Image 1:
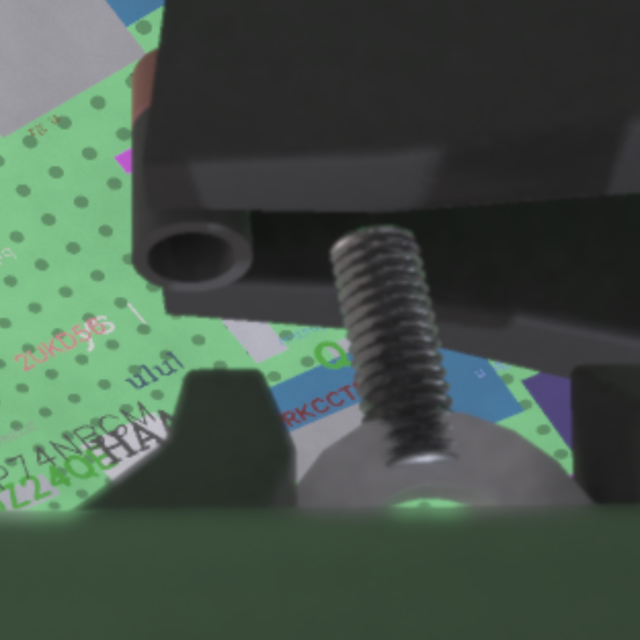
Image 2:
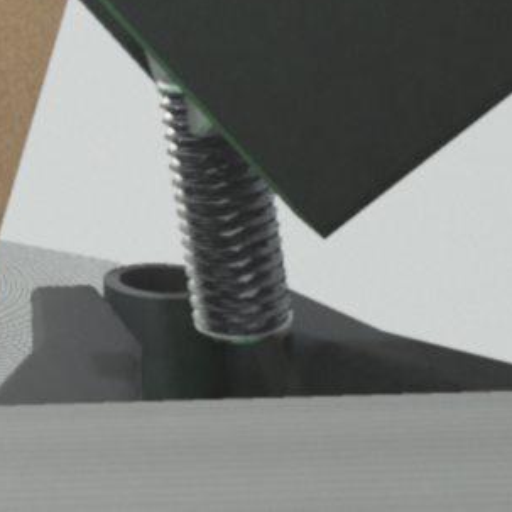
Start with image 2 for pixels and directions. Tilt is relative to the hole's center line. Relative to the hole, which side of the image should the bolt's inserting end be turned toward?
Left
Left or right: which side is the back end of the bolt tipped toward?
Left
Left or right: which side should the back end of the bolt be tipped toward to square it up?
Right
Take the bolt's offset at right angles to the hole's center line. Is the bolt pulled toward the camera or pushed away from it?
pulled
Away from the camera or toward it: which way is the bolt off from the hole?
toward
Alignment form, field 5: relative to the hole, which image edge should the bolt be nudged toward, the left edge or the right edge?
Left edge
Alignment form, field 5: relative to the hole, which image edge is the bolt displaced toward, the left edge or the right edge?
Right edge
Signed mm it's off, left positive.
-7.0 mm
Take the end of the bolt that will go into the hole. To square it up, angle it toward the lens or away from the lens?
Toward the lens
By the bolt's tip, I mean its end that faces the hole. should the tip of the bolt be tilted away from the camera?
no
